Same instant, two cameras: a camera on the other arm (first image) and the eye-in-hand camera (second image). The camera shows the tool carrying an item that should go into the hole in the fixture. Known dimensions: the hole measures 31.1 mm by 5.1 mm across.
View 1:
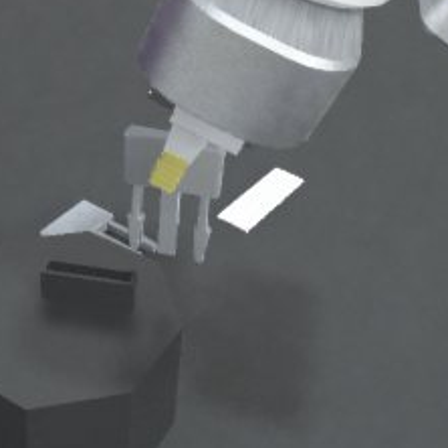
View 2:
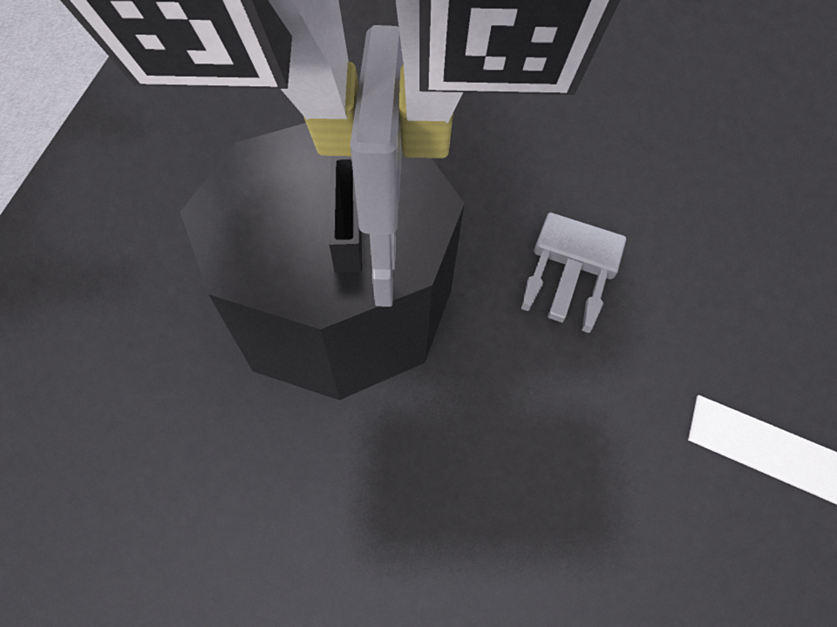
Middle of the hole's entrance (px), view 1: (89, 271)
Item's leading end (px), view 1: (166, 251)
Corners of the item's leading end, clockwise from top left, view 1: (132, 240), (204, 255), (202, 262), (129, 247)
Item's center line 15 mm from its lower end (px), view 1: (169, 218)
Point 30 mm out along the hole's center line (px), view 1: (89, 203)
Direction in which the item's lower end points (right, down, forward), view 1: [-0.04, 0.88, 0.47]
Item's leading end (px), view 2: (387, 260)
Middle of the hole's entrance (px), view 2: (344, 197)
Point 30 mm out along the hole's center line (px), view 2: (332, 104)
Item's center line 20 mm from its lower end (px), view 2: (384, 203)
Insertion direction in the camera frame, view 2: [-0.03, 0.53, 0.85]
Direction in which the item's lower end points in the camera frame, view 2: [-0.03, 0.53, 0.85]
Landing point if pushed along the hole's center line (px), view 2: (387, 271)
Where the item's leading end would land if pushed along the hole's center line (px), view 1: (166, 260)
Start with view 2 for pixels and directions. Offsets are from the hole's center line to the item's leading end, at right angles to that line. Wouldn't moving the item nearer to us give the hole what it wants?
No
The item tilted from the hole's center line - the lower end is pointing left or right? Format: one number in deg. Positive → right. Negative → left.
0
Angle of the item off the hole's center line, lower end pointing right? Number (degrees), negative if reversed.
0
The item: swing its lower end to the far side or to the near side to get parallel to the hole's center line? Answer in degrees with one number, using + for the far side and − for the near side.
0
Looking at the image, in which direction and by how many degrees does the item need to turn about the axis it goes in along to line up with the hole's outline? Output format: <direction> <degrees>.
counterclockwise 6
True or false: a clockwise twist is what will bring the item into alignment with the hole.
False
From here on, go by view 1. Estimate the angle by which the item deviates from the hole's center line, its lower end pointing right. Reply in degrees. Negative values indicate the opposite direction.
0
